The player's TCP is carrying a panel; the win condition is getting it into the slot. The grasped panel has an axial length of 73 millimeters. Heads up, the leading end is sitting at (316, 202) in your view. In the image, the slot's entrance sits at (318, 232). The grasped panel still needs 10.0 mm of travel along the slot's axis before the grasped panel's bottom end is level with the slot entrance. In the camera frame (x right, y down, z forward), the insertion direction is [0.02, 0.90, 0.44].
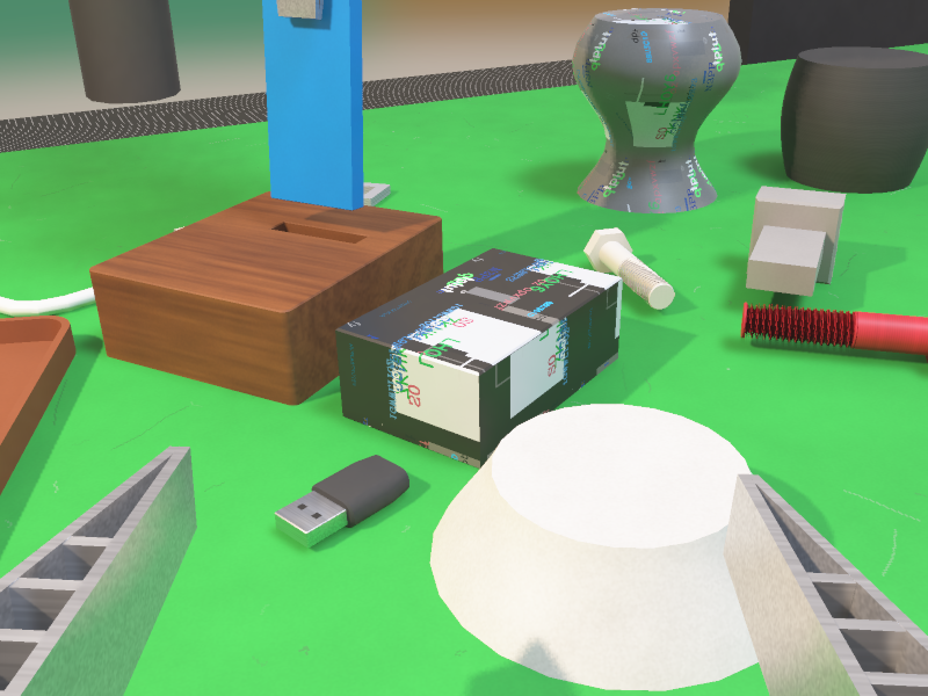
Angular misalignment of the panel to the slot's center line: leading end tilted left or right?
left
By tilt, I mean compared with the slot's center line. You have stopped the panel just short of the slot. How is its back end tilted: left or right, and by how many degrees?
Right, 3°
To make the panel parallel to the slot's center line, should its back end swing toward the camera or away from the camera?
toward
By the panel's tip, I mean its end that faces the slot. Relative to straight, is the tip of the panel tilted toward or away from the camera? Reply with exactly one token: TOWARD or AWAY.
TOWARD
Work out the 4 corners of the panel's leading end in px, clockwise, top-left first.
(271, 198), (283, 194), (363, 207), (352, 210)
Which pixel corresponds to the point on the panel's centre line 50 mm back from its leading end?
(312, 47)
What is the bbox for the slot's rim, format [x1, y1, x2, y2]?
[269, 221, 368, 243]
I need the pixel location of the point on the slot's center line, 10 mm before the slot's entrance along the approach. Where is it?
(315, 203)
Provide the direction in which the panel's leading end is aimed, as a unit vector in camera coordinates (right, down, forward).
[-0.03, 0.93, 0.36]
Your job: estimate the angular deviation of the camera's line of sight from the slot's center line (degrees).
71°
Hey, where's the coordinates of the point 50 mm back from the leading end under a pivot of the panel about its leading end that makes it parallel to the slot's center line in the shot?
(302, 49)
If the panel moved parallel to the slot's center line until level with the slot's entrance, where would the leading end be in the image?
(319, 230)
